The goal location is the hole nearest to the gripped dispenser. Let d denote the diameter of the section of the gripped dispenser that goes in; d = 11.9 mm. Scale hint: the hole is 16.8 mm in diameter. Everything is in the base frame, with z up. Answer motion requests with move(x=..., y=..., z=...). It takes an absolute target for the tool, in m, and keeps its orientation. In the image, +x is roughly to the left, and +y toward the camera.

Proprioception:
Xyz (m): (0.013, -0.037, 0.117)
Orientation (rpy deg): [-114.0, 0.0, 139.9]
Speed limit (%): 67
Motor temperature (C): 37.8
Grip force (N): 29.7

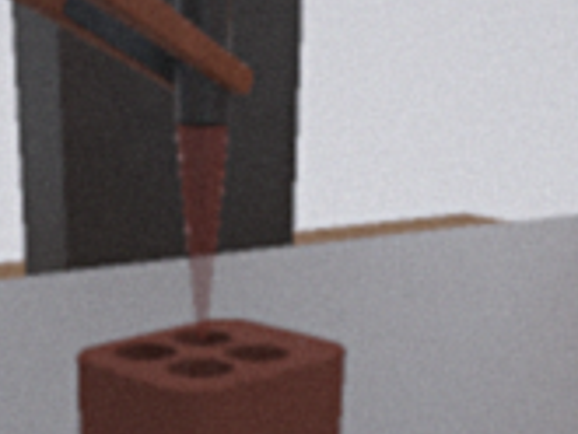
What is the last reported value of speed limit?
67%
